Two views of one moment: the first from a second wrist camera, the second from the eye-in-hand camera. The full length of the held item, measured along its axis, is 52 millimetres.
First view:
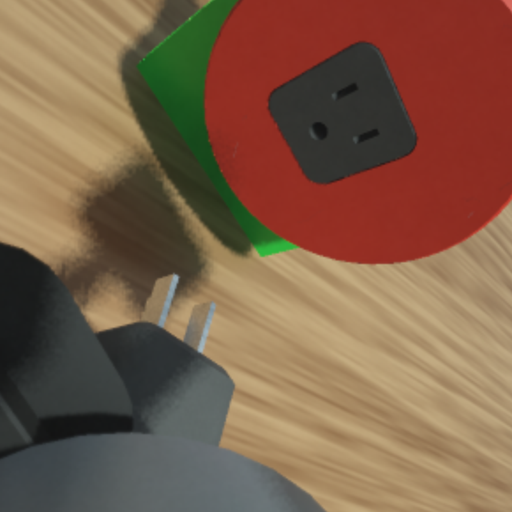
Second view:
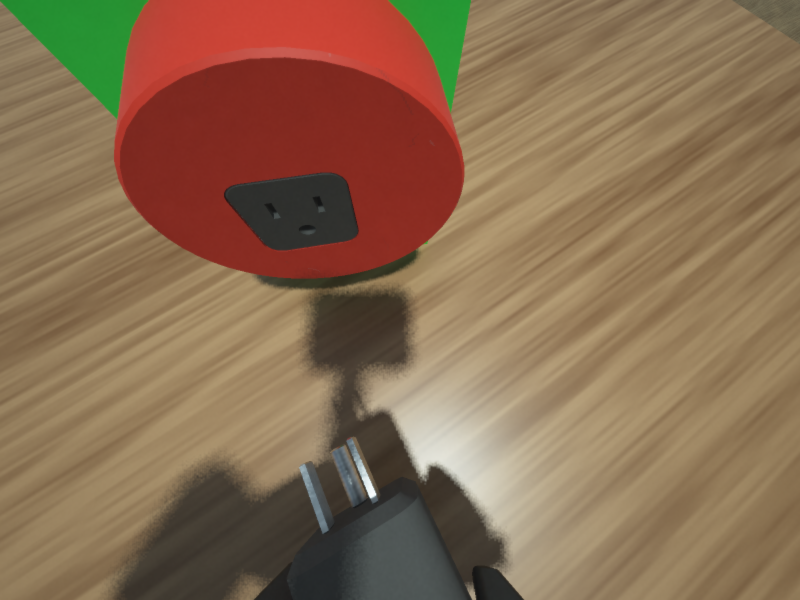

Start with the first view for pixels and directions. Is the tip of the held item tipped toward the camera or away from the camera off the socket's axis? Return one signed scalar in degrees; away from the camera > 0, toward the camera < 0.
-4
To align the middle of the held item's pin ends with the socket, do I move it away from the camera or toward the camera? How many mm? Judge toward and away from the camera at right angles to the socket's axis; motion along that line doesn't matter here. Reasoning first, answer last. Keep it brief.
The first view: tip at (172, 295), socket at (337, 122)
The second view: tip at (332, 448), socket at (301, 218)
Let g be the gap along the axis, d the offset away from the first view's camera, and s the offset to the right in the first view
s ≈ -7.4 mm
In the first view it looks 48.1 mm out along the axis: 0.6 g + 0.8 d + 0.03 s = 48.1
In the second view it looks 60.7 mm out along the axis: 0.82 g + 0.44 d - 0.38 s = 60.7
Solving: g = 63.9 mm, d = 12.5 mm
Answer: 12.5 mm toward
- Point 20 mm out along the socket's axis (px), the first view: (304, 168)
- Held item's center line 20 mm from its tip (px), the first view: (149, 369)
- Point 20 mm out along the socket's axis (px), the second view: (307, 281)
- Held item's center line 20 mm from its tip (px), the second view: (363, 525)
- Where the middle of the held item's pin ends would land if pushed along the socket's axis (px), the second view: (312, 244)
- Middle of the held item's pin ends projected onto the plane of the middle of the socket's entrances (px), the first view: (290, 140)
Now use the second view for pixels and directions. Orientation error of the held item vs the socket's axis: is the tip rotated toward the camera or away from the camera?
Away
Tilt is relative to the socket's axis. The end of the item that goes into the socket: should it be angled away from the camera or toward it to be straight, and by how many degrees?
Toward the camera, 9°
